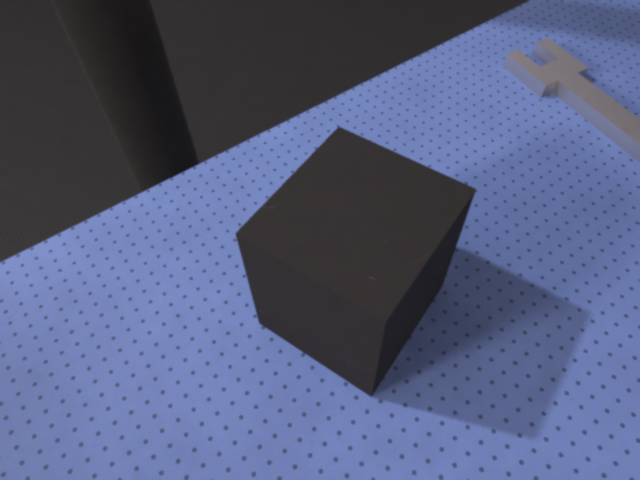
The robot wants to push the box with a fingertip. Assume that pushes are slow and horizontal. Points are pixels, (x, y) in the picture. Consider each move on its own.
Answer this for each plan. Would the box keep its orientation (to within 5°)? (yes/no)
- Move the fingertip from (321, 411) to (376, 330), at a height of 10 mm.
no
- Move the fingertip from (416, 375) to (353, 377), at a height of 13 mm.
no
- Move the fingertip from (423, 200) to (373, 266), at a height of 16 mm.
yes
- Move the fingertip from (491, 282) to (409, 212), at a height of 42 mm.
no
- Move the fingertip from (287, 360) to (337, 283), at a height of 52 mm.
yes
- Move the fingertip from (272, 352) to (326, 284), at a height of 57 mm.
yes
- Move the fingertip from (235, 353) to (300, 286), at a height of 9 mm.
no
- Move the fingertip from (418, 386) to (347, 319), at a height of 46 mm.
no
